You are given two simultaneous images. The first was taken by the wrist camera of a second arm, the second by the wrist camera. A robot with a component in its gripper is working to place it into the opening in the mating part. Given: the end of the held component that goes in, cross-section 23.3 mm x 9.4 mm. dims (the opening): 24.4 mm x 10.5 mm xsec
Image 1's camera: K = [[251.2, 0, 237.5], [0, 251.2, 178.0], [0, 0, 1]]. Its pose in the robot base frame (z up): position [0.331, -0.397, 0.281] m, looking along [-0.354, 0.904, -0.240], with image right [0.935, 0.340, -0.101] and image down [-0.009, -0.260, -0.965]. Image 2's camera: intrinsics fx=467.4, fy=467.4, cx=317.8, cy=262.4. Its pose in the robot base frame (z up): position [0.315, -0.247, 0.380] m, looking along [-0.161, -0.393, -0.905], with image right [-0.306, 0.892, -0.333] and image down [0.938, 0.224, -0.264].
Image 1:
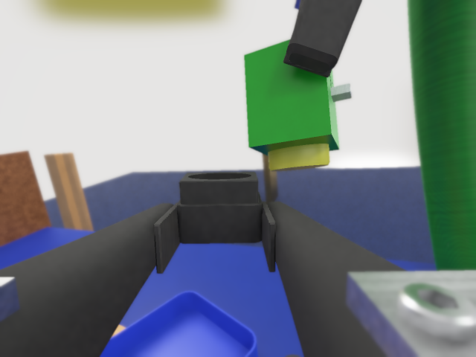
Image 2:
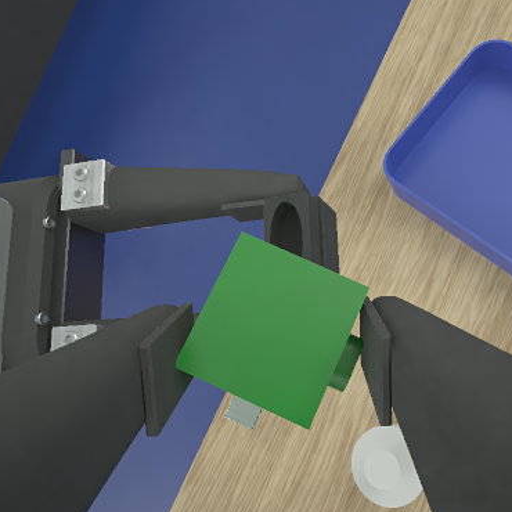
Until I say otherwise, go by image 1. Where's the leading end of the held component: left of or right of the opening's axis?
Right
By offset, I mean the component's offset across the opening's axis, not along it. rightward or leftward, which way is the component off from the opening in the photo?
rightward
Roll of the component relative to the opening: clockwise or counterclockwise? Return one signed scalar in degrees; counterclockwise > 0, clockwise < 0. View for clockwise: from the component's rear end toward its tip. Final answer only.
-26
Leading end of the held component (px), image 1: (298, 168)
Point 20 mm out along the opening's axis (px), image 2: (255, 222)
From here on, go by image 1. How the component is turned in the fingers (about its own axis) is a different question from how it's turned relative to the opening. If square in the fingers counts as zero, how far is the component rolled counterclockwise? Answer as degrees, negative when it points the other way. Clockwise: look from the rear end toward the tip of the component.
-26
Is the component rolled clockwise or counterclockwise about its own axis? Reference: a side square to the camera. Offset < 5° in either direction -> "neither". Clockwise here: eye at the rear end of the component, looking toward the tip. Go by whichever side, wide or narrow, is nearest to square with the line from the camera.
Clockwise
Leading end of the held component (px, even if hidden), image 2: (285, 342)
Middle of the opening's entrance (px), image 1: (219, 176)
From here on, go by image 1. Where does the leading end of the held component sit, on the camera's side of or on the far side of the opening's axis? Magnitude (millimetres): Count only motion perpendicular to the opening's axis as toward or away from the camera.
Far side, 2.5 mm
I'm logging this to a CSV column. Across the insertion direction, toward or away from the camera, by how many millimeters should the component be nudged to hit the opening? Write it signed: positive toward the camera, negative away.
2.5
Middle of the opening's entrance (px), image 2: (286, 240)
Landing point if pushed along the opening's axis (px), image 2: (289, 342)
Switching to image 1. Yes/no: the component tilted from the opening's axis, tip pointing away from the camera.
No
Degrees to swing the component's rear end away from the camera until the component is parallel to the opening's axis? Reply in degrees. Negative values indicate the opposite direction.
-20
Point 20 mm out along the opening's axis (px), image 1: (217, 122)
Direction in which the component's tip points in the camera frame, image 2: [-0.01, 0.24, 0.97]
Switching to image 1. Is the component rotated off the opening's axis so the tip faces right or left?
Right
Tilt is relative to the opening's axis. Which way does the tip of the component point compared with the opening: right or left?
Right
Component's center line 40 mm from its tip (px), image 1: (291, 69)
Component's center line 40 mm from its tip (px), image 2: (275, 327)
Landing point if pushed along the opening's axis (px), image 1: (298, 174)
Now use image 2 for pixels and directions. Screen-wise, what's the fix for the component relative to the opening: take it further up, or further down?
Take it further up on the screen.
